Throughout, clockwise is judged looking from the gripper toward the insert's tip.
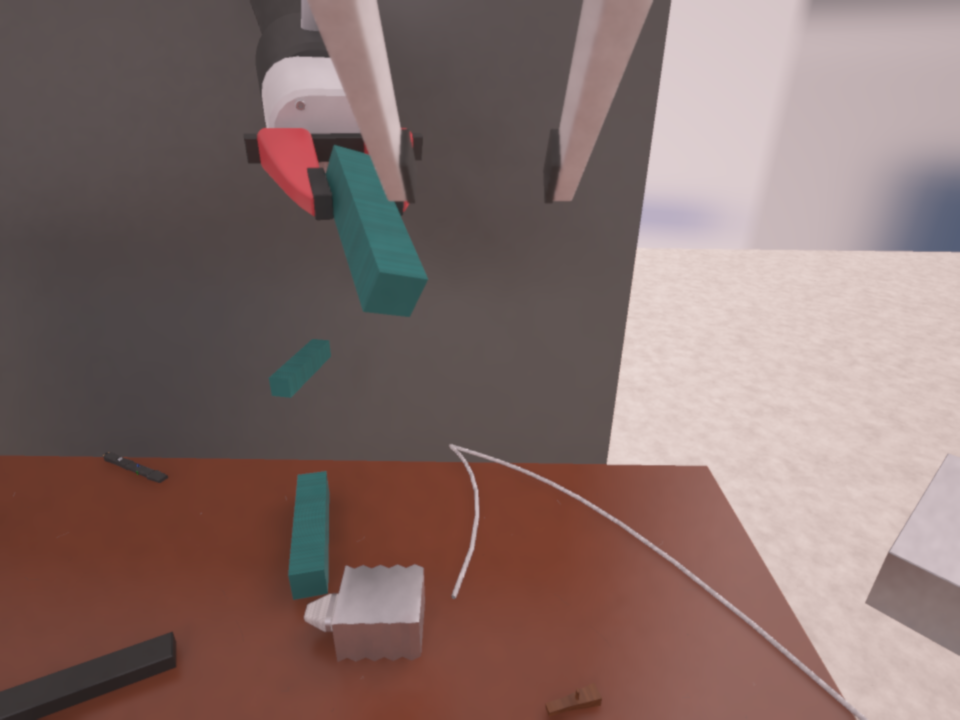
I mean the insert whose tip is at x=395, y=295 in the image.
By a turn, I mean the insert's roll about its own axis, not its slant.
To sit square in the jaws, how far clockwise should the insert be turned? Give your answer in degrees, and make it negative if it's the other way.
18.0
